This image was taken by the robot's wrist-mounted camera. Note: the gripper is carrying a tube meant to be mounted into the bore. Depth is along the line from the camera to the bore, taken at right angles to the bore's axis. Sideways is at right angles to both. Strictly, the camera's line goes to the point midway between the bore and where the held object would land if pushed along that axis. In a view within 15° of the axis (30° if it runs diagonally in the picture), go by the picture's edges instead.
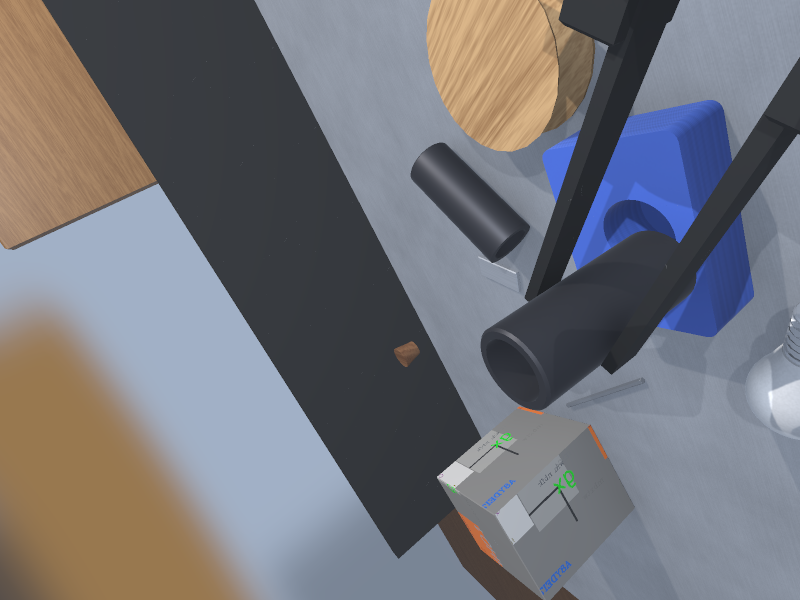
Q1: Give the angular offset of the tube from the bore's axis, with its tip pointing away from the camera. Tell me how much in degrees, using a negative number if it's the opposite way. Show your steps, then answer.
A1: If it were straight, the tube would be seen about 46° from end-on
It's seen about 43° from end-on
Its back end leans 46 - 43 = 3° nearer to the camera, so its tip points further from the camera
Final answer: 3
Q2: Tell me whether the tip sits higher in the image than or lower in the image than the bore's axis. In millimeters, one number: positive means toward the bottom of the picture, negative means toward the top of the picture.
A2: 12.6
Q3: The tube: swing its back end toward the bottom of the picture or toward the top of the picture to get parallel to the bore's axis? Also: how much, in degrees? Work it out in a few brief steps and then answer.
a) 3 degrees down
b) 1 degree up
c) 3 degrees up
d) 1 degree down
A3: Tip at (655, 267)
50 mm back along its center line: (557, 337)
If it were straight, that would be at (559, 347)
The difference has a component of 9.0 px toward the top of the picture
At about 3.32 px/mm, that's 9.0 / 3.32 = 2.7 mm
Its back end leans asin(2.7 / 50) = 3° that way, so its tip points toward the bottom of the picture
Final answer: a
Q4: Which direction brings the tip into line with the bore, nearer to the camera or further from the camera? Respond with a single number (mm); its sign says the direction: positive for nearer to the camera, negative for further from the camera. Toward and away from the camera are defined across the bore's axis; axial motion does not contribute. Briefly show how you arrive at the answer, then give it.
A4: Tip at (655, 267), bore at (637, 235)
Gap along the axis ≈ 8.3 mm
Pushed straight in, it lands at (669, 256)
Its miss has a component of 8.0 px nearer to the camera
Scale that way ≈ 2.18 px/mm
Offset = 8.0 / 2.18 = 3.7 mm
Final answer: -3.7
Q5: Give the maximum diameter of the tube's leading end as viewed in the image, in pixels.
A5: 84 px
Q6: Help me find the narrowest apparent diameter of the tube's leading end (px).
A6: 64 px
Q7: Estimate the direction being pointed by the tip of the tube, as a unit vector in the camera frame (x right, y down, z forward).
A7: [0.81, -0.46, 0.37]
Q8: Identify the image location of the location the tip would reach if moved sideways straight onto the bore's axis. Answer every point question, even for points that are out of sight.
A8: (623, 246)
